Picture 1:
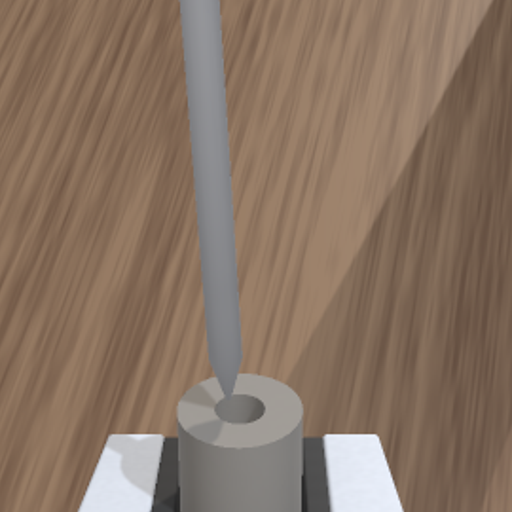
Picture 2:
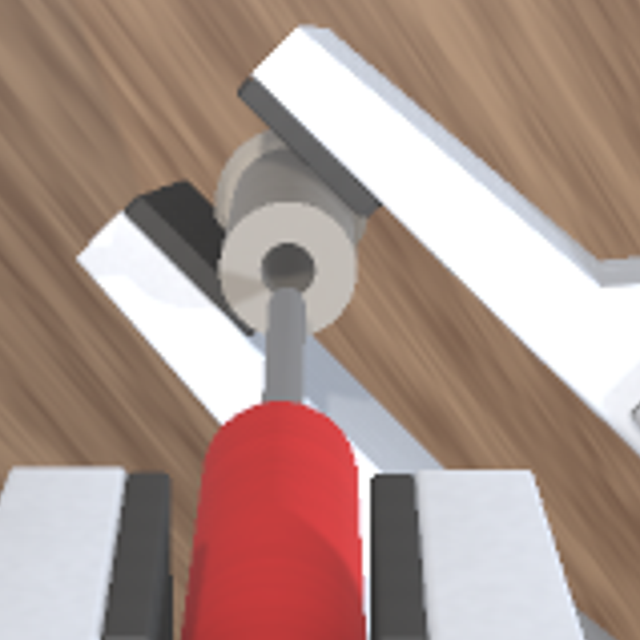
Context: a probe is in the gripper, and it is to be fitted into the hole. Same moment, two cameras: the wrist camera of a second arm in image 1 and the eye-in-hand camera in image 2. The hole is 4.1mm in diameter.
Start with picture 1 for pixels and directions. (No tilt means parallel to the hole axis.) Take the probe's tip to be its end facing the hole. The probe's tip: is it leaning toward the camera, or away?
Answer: away

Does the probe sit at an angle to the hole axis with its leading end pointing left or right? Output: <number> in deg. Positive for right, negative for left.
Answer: 3

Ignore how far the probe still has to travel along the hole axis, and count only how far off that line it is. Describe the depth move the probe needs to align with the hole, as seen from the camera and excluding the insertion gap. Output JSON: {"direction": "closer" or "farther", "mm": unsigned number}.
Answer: {"direction": "farther", "mm": 1}
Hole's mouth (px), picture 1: (239, 408)
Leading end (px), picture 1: (228, 398)
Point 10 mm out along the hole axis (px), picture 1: (238, 299)
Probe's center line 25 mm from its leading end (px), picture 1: (207, 105)
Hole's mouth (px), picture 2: (288, 270)
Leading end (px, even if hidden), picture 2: (287, 290)
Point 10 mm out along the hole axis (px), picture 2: (286, 299)
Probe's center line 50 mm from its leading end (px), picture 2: (277, 550)
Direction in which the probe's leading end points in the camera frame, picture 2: [0.02, -0.15, 0.99]
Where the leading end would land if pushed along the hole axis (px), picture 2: (287, 286)
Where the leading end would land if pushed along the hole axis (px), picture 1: (228, 414)
